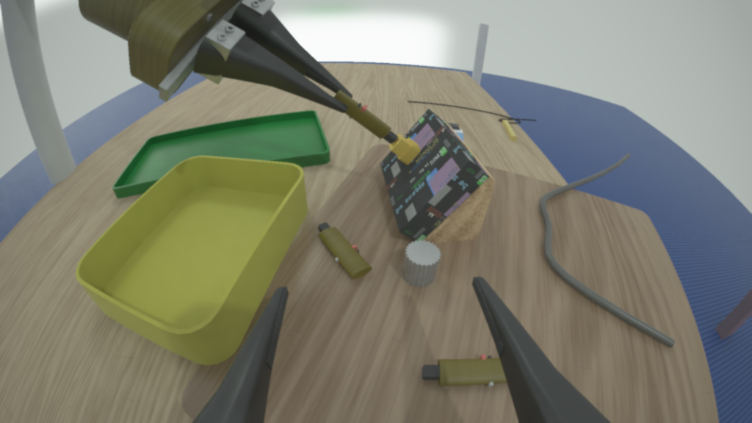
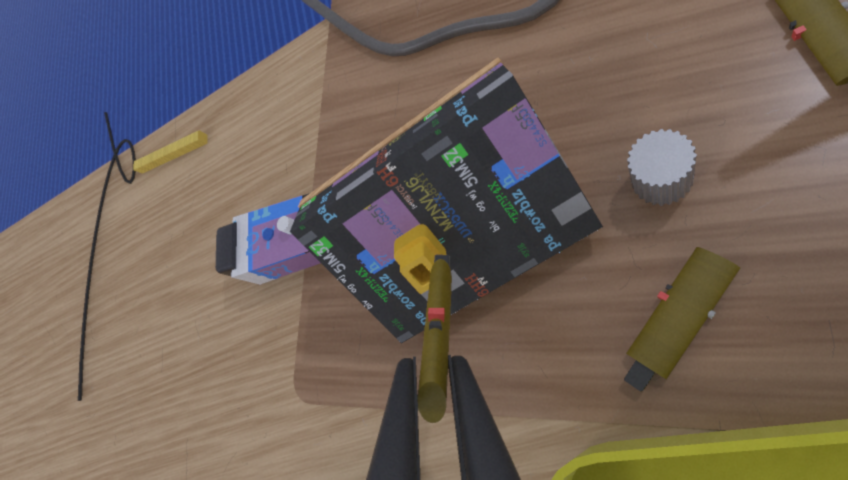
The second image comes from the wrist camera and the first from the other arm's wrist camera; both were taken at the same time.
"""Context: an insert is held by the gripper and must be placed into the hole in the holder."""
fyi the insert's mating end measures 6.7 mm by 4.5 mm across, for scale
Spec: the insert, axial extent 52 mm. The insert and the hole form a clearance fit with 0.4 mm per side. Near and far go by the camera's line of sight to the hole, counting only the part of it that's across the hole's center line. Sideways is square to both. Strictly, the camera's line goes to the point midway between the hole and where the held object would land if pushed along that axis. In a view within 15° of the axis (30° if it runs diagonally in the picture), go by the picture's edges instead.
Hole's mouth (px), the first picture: (394, 142)
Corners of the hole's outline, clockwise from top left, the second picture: (408, 271), (421, 263), (435, 278), (422, 286)
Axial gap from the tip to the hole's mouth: 5 mm
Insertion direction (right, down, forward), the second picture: [-0.04, -0.50, 0.86]
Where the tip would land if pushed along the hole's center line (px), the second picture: (440, 253)
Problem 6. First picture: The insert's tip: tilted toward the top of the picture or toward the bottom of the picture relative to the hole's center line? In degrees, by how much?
2° down
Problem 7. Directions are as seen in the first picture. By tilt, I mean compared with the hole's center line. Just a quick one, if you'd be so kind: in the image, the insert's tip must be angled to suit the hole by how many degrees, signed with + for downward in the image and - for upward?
-2°
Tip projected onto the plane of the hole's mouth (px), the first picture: (400, 144)
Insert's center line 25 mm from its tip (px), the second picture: (438, 318)
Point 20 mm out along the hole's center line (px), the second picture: (424, 314)
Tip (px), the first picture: (394, 140)
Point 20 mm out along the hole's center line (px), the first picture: (373, 127)
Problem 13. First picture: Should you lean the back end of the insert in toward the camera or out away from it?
toward
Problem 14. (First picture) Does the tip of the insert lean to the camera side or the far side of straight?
It leans to the camera side, by 8°.
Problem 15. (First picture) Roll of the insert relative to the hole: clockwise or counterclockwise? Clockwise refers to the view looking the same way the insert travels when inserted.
Clockwise
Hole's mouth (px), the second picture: (422, 275)
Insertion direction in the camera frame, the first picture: [0.78, 0.43, 0.46]
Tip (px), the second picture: (442, 262)
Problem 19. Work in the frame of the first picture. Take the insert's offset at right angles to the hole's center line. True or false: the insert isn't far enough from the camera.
True
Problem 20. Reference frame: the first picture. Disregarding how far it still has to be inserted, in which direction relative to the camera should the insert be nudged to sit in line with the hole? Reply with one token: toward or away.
away
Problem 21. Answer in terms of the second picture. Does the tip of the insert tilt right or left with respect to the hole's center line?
Right
